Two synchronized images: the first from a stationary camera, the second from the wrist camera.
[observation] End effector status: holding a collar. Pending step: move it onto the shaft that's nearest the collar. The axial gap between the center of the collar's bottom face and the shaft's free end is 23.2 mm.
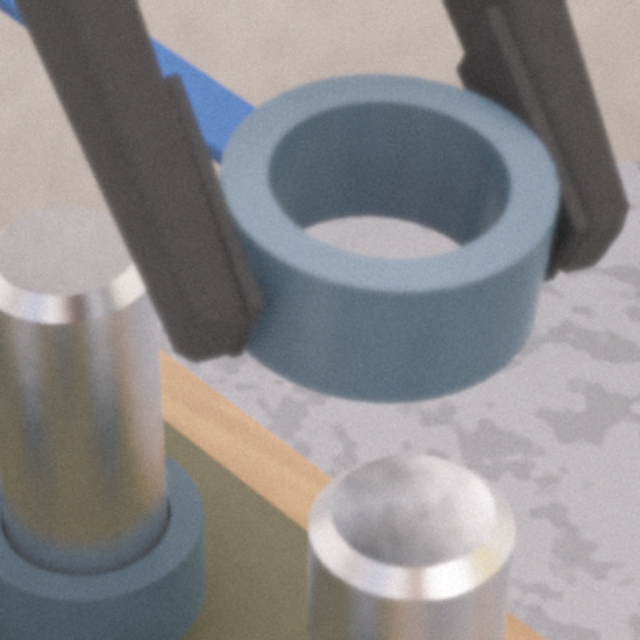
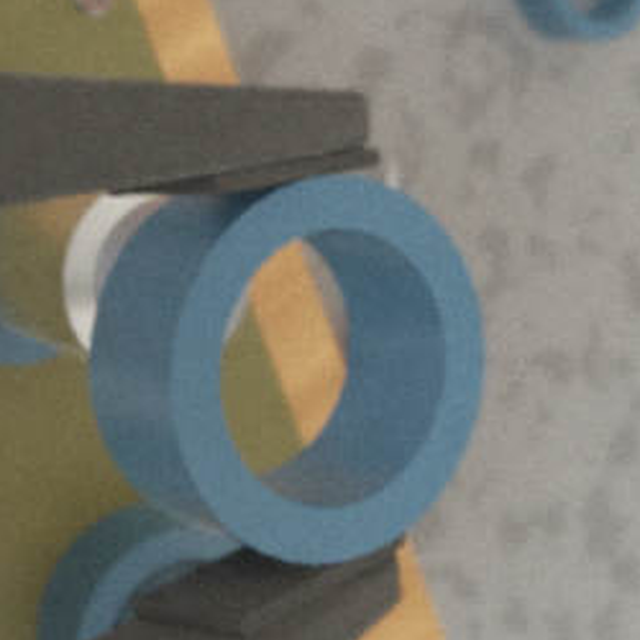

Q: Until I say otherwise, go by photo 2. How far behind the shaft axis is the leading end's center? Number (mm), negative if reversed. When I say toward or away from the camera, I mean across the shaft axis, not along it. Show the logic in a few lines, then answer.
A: Photo 2: leading end at [245, 348], shaft at [169, 278]
Photo 1: leading end at [375, 292], shaft at [412, 510]
Let g be the gap along the axis, d the offset away from photo 2's camera, and s the offset downward in photo 2
s ≈ 4.0 mm
In photo 2 it looks 7.2 mm out along the axis: 0.44 g + 0.9 d - 0.03 s = 7.2
In photo 1 it looks 18.8 mm out along the axis: 0.72 g - 0.69 d - 0.07 s = 18.8
Solving: g = 23.4 mm, d = -3.3 mm
Answer: -3.3
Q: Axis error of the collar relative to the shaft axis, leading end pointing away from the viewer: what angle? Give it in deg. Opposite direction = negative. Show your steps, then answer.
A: If it were straight, the collar would be seen about 29° from end-on
It's seen about 33° from end-on
Its tail end leans 33 - 29 = 4° away from the viewer, so its leading end points toward the viewer
Answer: -4
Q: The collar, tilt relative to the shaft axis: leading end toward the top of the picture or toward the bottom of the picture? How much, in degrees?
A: down, 3 deg
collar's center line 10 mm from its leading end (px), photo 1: [386, 202]
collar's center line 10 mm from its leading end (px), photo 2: [316, 363]
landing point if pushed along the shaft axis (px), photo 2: [126, 312]
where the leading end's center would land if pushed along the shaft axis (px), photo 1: [367, 486]
